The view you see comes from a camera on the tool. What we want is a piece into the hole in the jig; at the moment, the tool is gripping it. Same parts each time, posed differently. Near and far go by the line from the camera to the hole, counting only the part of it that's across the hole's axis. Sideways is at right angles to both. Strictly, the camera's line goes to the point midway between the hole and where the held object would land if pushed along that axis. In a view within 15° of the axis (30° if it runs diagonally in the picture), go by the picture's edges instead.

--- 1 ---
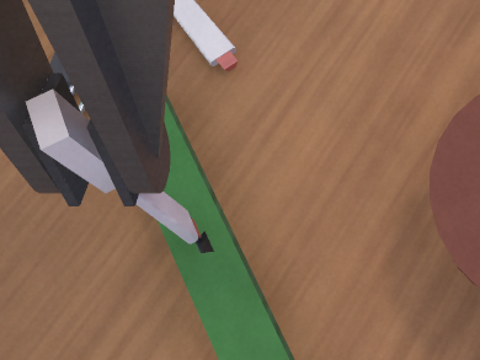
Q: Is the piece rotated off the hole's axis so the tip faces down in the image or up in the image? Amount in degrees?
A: 3° down
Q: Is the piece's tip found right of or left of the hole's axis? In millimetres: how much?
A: 2.2 mm left
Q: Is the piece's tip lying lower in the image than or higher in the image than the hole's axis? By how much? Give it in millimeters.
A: 2.8 mm higher
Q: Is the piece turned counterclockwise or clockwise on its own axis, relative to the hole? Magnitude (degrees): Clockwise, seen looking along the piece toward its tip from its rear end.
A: 1° clockwise
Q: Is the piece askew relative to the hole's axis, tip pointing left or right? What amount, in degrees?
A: 6° right

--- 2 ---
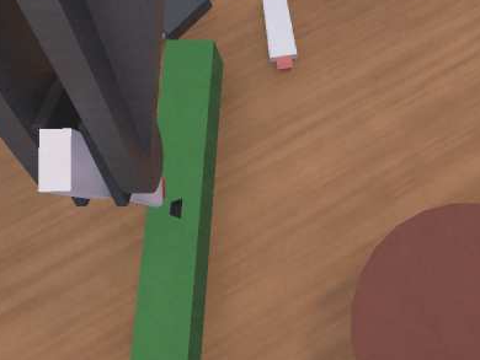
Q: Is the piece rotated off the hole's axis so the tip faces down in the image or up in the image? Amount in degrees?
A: 12° up
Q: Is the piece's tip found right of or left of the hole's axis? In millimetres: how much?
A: 0.9 mm right
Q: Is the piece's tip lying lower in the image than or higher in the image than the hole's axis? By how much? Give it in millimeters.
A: 0.8 mm higher
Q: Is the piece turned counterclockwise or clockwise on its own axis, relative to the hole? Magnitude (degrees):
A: 3° counterclockwise
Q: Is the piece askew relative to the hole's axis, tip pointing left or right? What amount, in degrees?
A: 4° left

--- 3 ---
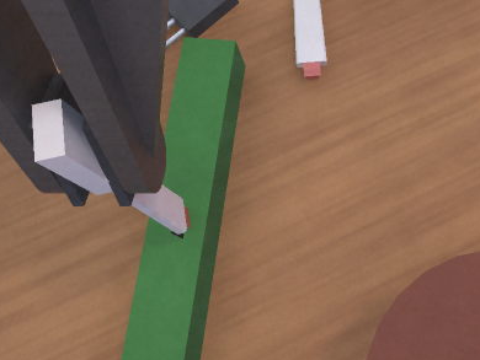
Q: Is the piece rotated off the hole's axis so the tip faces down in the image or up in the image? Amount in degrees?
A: 0°
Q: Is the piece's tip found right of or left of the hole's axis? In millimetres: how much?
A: 1.7 mm right
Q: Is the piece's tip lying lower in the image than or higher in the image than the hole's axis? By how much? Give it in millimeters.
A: 1.8 mm higher
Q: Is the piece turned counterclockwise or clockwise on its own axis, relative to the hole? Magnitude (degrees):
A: 17° counterclockwise
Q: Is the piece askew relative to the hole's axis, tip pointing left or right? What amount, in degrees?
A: 2° right

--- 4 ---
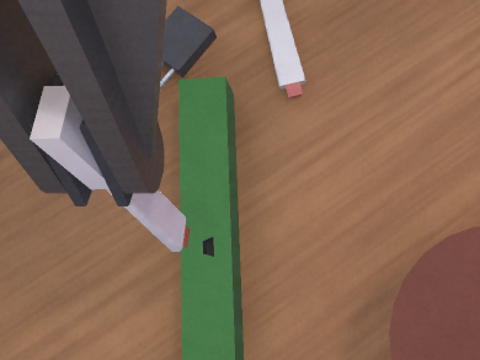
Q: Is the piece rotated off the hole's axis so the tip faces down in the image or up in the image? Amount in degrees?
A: 10° down
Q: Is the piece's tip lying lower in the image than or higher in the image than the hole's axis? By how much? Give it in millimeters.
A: 1.4 mm lower
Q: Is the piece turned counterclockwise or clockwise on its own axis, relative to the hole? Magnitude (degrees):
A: 5° clockwise
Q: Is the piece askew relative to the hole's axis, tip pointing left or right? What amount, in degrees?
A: 4° right

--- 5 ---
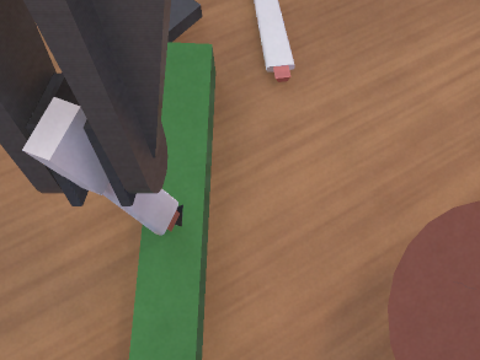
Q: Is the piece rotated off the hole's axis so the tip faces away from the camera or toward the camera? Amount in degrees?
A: 3° away
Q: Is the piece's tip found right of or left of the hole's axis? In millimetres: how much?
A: 1.6 mm left
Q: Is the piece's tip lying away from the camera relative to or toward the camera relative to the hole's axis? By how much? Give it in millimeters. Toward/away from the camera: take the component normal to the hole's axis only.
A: 1.6 mm toward
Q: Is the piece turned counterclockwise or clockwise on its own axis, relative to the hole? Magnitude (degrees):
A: 23° clockwise
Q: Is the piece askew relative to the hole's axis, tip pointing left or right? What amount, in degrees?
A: 10° right

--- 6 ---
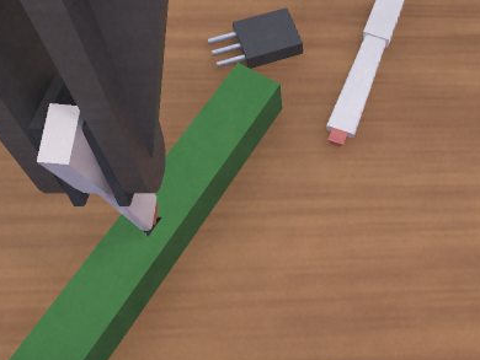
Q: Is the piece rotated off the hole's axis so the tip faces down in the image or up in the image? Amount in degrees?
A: 8° up
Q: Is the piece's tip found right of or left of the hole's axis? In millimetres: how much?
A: 2.0 mm right
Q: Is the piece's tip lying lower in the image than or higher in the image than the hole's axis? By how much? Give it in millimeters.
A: 0.4 mm higher
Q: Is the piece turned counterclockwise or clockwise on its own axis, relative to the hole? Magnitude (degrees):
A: 25° counterclockwise
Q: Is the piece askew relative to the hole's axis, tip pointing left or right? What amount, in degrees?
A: 2° left

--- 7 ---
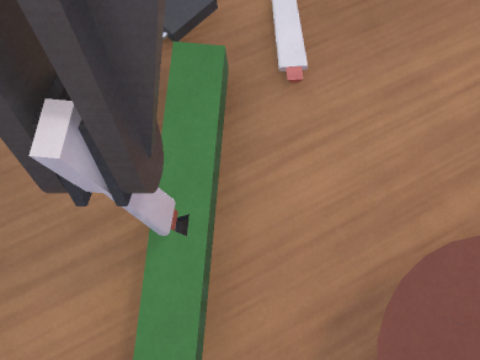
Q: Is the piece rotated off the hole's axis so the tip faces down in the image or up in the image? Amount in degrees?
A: 0°
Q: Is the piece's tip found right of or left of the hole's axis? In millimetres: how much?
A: 1.5 mm left
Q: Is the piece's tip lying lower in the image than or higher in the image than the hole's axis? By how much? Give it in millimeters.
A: 0.6 mm lower
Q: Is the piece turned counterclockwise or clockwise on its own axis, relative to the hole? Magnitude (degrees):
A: 4° clockwise
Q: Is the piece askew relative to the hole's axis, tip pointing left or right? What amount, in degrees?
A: 7° right
